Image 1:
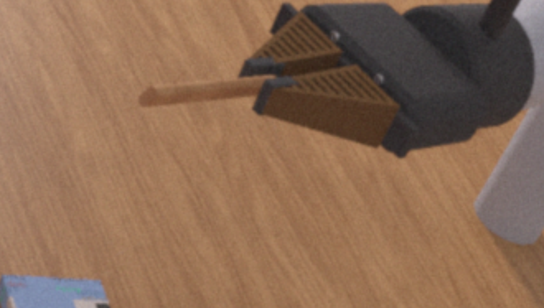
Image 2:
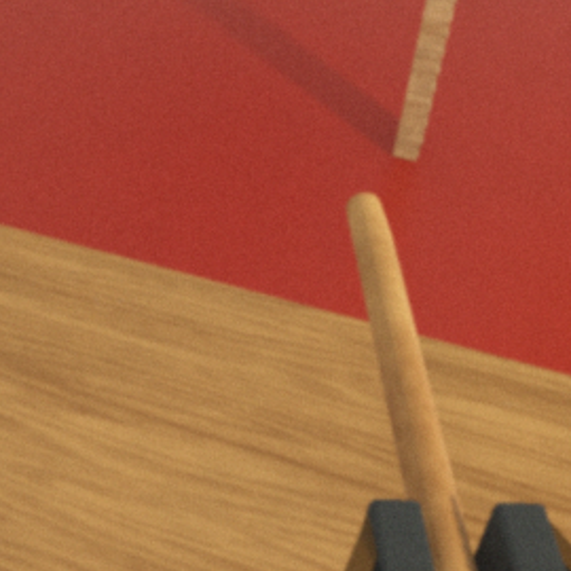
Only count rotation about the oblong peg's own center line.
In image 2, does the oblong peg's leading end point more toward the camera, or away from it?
away
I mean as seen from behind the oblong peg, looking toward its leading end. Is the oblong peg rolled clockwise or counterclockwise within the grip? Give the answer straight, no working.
counterclockwise
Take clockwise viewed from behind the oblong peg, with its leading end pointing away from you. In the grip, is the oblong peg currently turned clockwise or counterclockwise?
counterclockwise
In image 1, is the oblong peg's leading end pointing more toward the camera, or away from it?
toward
